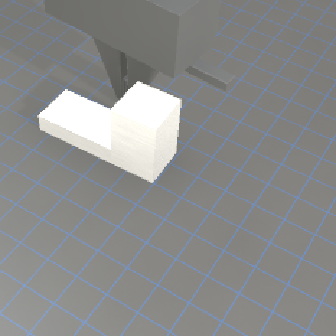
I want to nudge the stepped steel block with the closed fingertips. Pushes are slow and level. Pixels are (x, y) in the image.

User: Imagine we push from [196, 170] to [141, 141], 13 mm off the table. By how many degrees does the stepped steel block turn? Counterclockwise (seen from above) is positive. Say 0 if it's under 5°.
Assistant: 0
